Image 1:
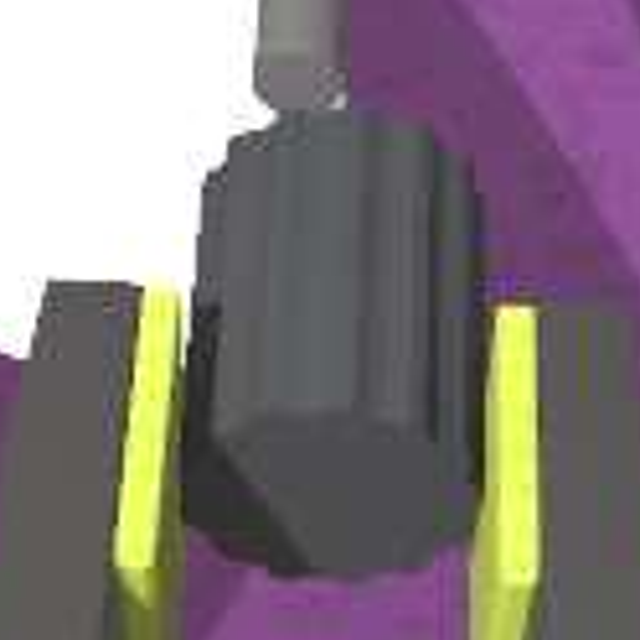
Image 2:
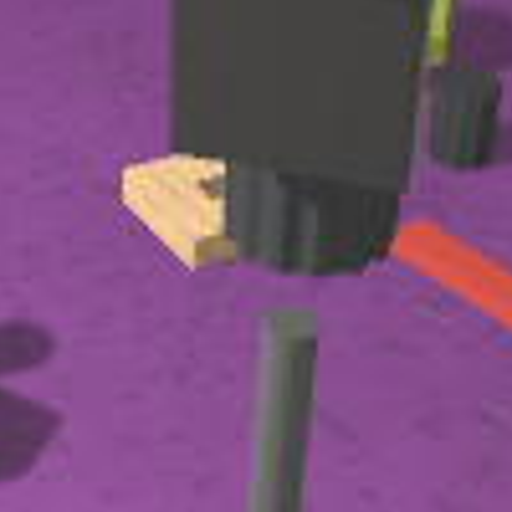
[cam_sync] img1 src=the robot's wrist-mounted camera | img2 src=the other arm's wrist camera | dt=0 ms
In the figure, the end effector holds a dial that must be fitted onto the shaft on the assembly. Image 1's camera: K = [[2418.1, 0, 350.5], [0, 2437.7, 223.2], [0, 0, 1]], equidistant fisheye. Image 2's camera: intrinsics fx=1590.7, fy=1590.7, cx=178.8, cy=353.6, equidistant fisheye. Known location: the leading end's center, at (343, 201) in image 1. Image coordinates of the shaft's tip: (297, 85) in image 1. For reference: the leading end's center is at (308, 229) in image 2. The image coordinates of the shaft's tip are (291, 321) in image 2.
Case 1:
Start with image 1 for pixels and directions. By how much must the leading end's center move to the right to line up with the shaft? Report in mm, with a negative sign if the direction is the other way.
-3.4
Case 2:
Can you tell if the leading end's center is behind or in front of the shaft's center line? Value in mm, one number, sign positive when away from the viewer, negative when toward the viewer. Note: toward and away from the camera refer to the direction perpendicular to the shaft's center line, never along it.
0.4
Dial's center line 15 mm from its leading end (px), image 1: (334, 388)
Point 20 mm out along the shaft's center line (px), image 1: (282, 318)
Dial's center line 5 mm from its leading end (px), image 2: (312, 189)
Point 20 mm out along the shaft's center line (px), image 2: (304, 161)
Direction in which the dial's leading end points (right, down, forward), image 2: [-0.03, 0.79, 0.61]
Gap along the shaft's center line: 9.8 mm
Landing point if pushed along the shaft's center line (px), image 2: (301, 304)
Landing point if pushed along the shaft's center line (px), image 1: (348, 92)
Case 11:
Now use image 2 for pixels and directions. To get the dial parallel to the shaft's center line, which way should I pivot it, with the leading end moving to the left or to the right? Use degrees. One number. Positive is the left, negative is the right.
0
